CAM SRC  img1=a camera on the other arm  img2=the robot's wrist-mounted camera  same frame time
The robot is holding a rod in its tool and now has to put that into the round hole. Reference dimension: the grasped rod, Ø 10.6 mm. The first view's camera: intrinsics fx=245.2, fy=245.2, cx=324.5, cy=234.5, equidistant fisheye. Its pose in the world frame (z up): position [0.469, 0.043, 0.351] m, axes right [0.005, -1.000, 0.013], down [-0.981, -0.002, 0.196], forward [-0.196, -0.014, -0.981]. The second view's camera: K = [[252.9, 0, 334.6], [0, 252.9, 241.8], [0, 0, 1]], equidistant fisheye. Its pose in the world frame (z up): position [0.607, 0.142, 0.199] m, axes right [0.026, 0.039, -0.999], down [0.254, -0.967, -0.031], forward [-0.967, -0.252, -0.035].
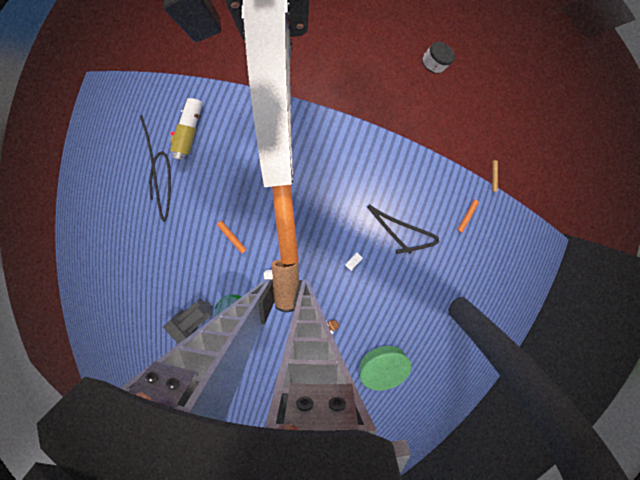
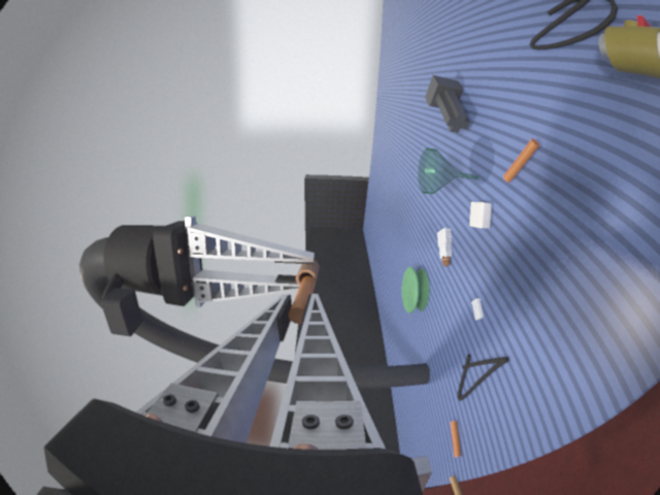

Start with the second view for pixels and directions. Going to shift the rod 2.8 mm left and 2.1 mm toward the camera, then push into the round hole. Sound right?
Not yet. Tilt the rod's rear end 5° away from the camera, pivoting on its tip. Then make that move, and slide it straight in.
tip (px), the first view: (289, 261)
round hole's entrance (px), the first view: (284, 263)
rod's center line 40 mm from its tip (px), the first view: (282, 193)
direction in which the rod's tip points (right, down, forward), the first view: [0.08, 0.97, 0.23]
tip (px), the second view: (308, 282)
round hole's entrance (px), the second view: (306, 279)
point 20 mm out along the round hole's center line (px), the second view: (302, 289)
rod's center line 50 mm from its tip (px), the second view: (299, 309)
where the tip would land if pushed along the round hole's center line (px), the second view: (308, 282)
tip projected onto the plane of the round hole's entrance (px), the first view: (290, 262)

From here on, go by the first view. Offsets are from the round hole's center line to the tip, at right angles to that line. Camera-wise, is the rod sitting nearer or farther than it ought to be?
farther

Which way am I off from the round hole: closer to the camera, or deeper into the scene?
Deeper into the scene.
